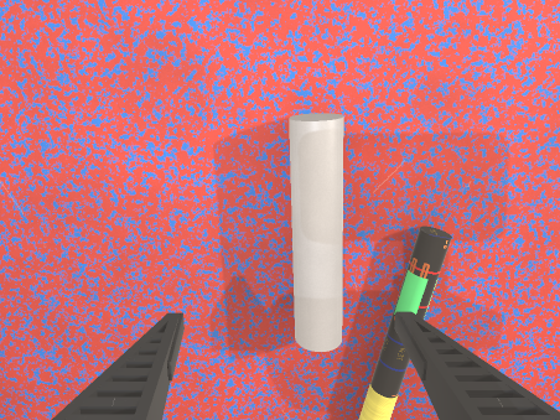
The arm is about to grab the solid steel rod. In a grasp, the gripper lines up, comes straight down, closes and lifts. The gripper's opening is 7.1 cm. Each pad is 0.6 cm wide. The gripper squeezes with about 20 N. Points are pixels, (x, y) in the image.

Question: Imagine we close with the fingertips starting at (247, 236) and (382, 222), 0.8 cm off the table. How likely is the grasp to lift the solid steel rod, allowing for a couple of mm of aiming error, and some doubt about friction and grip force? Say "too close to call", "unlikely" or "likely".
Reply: likely
